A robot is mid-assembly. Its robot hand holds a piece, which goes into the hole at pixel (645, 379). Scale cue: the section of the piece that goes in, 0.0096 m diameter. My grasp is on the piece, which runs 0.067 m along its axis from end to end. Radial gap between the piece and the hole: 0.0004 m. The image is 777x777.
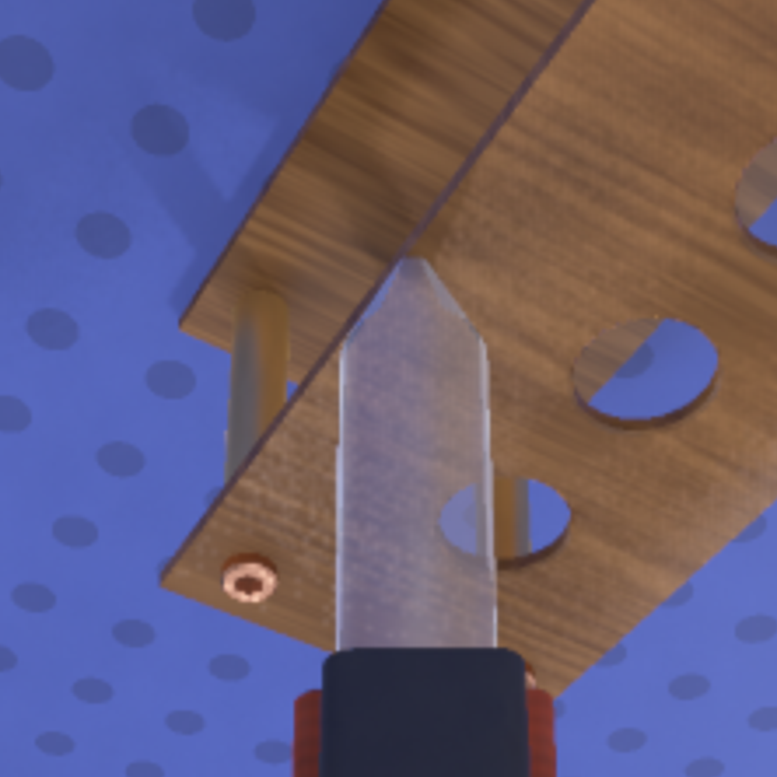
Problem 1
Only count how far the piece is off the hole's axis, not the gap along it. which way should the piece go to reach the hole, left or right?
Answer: right

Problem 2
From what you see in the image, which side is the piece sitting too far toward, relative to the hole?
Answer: The left

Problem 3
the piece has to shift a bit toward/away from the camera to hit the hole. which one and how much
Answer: away, 11.4 mm

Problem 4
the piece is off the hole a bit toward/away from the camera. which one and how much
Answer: toward, 11.4 mm
